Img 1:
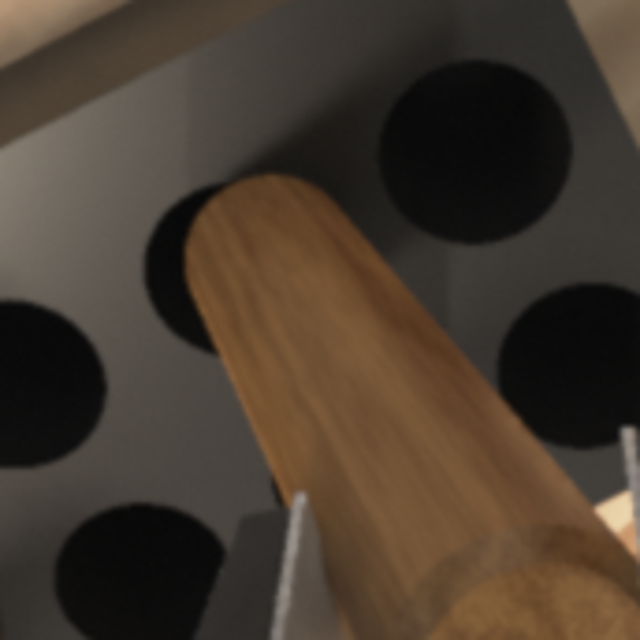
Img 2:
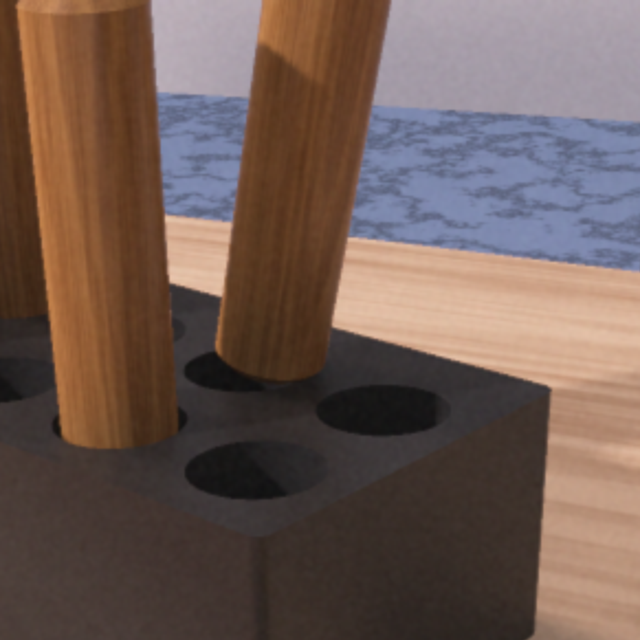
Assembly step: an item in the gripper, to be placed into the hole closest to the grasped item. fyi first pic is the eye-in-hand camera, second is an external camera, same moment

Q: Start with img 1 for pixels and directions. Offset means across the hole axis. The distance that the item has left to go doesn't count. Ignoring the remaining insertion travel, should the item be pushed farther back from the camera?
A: Yes.

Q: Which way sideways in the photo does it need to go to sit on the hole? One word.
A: left

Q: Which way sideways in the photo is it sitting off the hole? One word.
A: right

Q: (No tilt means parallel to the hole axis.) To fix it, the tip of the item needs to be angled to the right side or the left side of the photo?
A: It needs to be angled to the right side.

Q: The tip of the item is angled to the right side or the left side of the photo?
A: It is angled to the left side.

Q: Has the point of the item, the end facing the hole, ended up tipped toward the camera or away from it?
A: Away from it

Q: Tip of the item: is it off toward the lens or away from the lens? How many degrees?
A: Away from the lens, 8.0°
